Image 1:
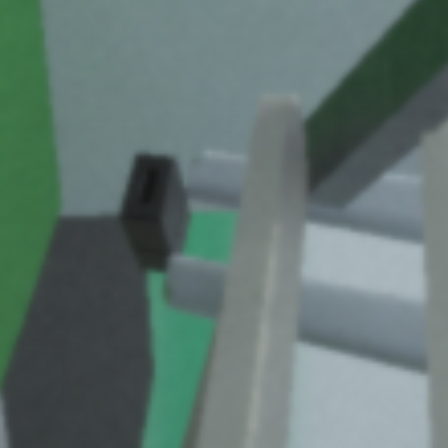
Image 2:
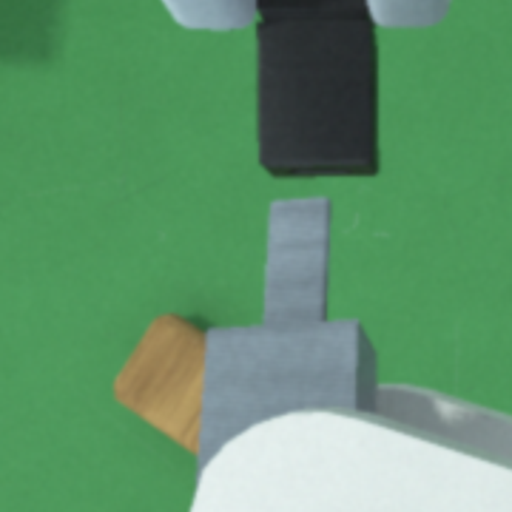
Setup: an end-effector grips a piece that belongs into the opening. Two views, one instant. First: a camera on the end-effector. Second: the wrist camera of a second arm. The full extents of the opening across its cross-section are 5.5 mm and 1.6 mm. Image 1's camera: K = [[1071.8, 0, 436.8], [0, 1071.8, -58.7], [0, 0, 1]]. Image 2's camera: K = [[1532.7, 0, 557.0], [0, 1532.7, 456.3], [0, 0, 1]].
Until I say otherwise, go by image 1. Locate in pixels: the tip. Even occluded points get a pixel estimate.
(292, 194)
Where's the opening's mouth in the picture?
(148, 185)
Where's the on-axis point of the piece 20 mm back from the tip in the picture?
(345, 143)
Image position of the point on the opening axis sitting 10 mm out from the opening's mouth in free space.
(139, 156)
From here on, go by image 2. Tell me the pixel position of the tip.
(300, 201)
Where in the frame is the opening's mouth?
(320, 171)
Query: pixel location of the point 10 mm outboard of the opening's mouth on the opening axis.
(321, 281)
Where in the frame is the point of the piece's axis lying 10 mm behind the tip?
(295, 319)
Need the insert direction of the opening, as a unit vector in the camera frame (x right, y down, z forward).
[-0.01, -1.00, 0.00]
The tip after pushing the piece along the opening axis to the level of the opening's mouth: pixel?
(299, 119)
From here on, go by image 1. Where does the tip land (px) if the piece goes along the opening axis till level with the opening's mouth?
(293, 211)
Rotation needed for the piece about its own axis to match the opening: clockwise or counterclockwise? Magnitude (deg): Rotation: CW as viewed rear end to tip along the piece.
7.5° clockwise
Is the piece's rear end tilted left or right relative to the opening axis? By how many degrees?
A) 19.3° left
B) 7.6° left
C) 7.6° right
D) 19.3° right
D
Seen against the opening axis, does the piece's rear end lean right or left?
right
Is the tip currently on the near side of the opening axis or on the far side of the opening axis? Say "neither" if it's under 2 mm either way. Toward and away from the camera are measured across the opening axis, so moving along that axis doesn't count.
near side
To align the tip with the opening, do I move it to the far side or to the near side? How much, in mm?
9.0 mm to the far side
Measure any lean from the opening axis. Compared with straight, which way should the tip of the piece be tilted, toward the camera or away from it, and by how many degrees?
Toward the camera, 7.6°
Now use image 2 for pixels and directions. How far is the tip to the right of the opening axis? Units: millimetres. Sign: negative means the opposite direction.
-1.6
